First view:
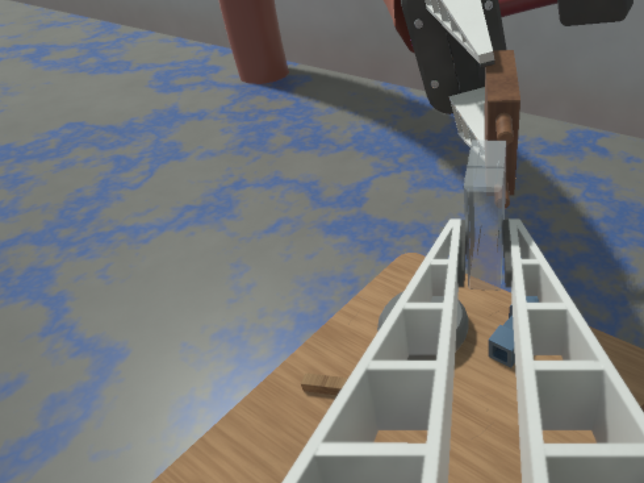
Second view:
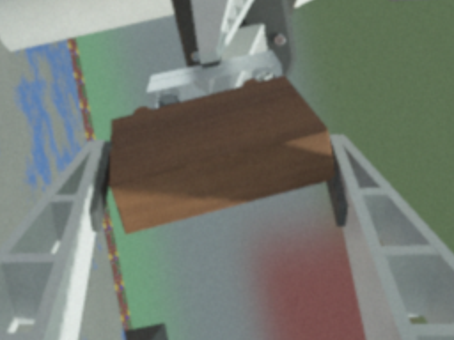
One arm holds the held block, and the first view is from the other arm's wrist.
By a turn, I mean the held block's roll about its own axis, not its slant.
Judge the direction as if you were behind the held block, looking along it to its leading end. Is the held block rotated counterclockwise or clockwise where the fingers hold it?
counterclockwise
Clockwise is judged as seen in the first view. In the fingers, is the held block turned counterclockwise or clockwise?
clockwise
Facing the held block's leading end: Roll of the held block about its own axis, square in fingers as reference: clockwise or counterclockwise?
clockwise
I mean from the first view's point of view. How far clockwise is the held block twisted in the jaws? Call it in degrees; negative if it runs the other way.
11
